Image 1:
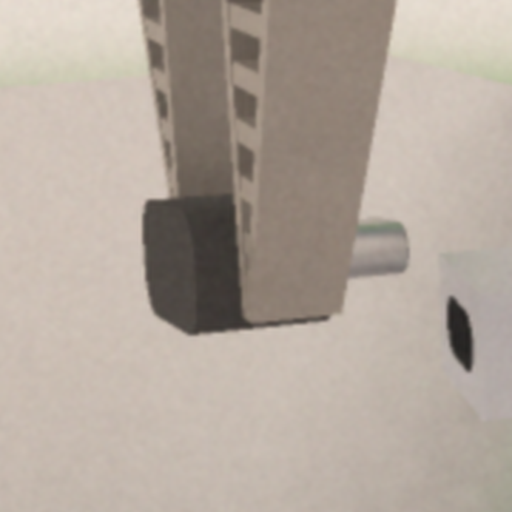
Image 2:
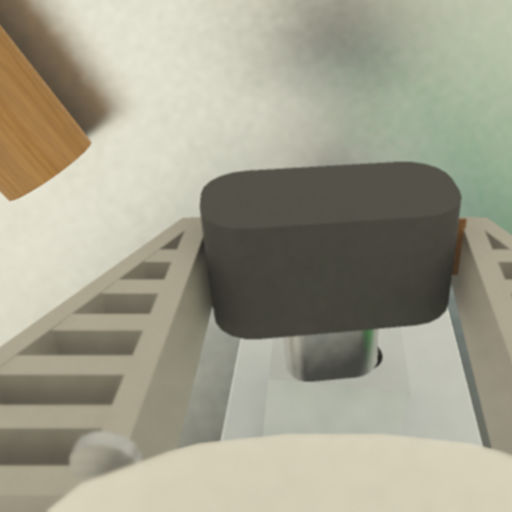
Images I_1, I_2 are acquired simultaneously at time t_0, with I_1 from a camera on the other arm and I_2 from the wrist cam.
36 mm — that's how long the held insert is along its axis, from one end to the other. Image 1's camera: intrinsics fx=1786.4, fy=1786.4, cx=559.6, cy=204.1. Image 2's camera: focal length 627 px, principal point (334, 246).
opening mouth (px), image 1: (459, 333)
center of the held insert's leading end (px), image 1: (392, 244)
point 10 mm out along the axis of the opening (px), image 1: (400, 339)
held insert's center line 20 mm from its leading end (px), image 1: (270, 255)
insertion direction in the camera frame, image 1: [0.96, -0.07, 0.28]
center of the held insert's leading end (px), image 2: (331, 364)
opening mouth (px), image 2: (339, 351)
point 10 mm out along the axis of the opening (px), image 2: (345, 315)
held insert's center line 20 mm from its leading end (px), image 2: (331, 276)
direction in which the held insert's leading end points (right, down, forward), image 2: [0.00, 0.84, 0.54]
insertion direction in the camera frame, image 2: [-0.12, 0.84, 0.52]
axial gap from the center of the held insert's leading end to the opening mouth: 11 mm
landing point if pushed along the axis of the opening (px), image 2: (324, 407)
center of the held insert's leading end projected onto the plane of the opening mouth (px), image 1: (461, 239)
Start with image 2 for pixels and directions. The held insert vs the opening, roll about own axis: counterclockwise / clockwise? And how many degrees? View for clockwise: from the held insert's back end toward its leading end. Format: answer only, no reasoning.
8° counterclockwise
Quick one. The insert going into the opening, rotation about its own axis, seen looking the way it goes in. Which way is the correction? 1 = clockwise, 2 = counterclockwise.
1
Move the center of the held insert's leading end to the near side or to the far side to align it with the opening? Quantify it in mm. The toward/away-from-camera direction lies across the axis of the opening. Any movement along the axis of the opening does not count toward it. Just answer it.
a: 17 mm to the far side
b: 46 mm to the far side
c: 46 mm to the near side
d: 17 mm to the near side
a
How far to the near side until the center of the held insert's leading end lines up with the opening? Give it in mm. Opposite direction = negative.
-17
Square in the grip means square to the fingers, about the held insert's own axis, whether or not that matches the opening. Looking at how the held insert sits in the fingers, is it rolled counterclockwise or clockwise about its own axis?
counterclockwise
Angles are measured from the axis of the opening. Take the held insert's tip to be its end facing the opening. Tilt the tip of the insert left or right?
Left
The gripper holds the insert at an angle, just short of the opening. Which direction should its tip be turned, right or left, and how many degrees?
Left, 7 degrees
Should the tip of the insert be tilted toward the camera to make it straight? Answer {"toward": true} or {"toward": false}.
{"toward": true}
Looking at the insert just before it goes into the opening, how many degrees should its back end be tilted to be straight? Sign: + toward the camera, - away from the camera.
-2°
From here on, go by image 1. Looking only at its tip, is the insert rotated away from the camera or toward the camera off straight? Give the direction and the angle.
Away from the camera, 7°
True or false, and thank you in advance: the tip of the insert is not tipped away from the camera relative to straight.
False
